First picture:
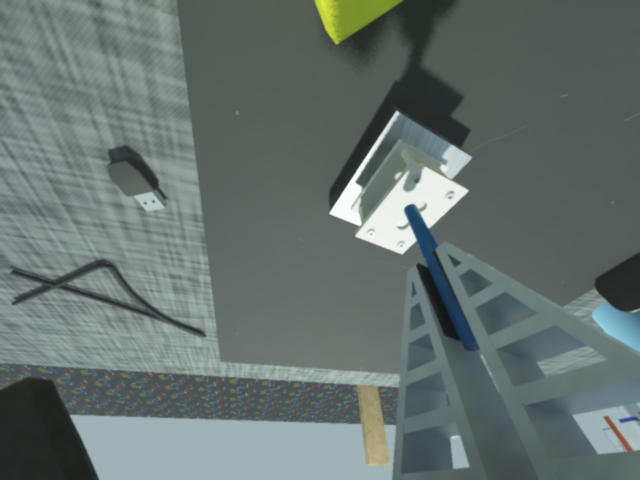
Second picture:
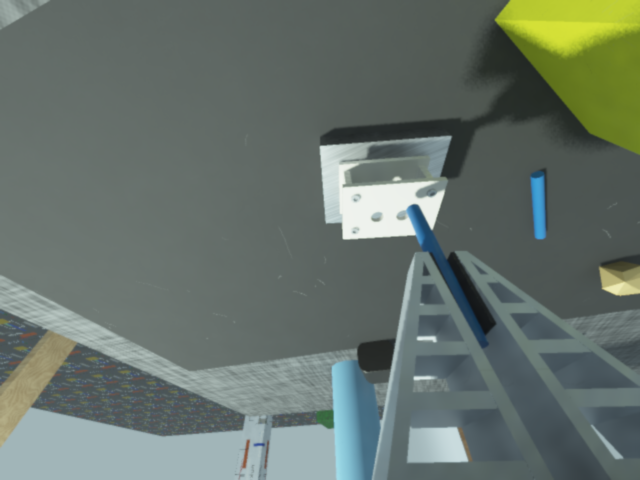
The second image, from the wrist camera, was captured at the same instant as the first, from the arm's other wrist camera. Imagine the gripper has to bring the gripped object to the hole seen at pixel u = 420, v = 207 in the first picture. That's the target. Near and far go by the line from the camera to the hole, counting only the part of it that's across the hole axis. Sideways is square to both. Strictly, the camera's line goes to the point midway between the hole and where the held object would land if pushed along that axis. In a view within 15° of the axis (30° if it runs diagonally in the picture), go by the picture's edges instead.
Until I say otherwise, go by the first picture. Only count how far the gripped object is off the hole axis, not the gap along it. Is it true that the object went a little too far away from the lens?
No

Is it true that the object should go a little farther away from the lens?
Yes

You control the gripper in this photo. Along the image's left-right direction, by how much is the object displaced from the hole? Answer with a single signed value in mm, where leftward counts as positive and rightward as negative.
+4 mm

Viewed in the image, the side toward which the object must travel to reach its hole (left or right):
Right

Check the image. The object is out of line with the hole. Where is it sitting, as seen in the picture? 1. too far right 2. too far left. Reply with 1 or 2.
2
